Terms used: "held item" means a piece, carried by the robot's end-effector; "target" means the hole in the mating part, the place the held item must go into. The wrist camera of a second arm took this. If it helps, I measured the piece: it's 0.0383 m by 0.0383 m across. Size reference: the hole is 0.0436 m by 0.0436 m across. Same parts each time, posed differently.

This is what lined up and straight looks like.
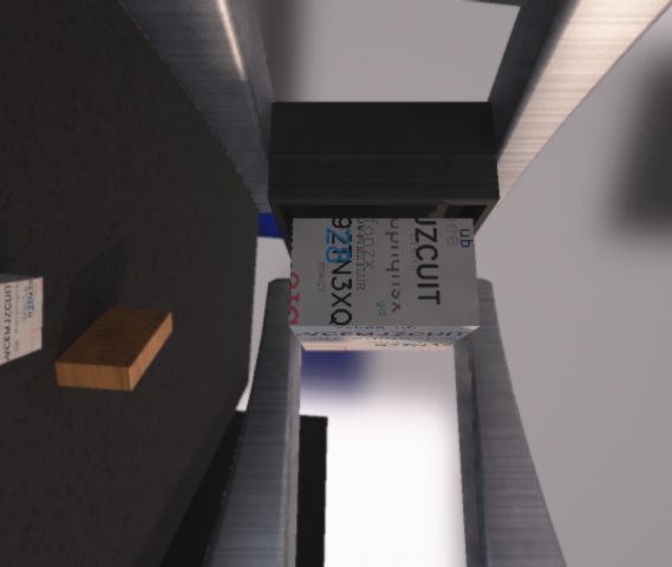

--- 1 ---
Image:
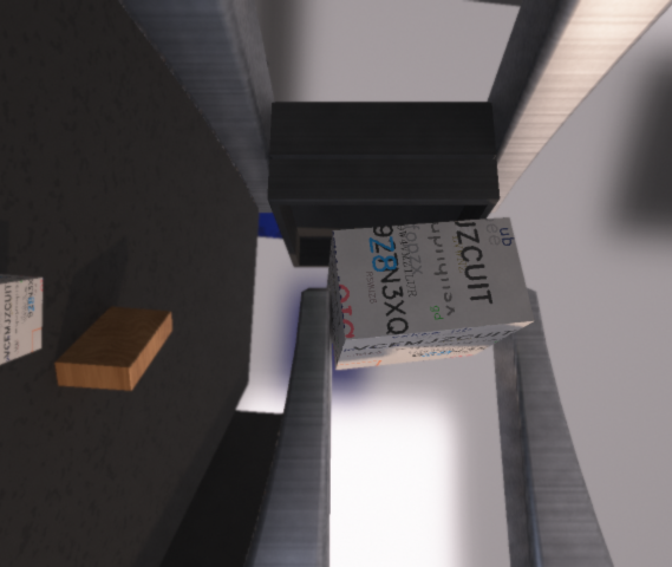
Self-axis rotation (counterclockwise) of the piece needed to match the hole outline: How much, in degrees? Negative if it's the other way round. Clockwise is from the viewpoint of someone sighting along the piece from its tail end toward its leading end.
5
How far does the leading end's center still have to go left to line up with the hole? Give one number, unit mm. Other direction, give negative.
7

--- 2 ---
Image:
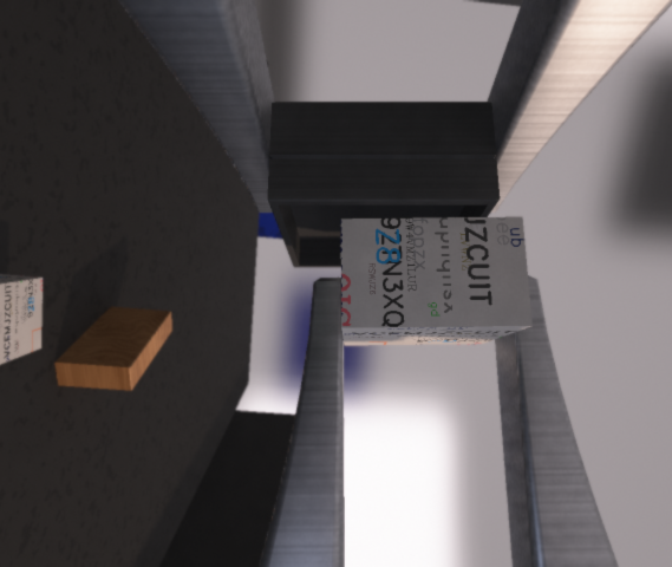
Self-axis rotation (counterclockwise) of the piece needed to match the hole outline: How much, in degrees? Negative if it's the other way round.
0
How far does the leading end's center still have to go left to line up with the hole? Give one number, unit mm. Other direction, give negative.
10

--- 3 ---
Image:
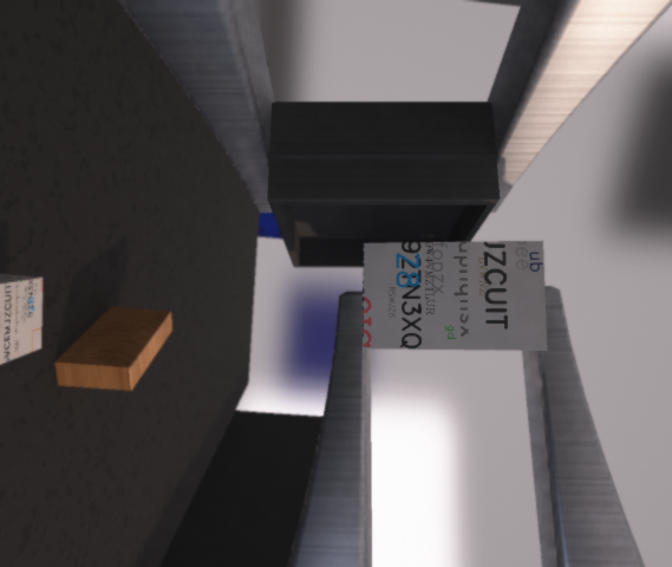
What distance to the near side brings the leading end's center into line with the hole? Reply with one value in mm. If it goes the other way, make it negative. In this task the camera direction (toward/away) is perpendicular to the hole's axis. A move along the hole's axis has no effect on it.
5
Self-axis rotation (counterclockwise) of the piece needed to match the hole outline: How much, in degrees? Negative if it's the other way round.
-6
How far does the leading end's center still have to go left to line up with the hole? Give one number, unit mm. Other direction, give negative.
17
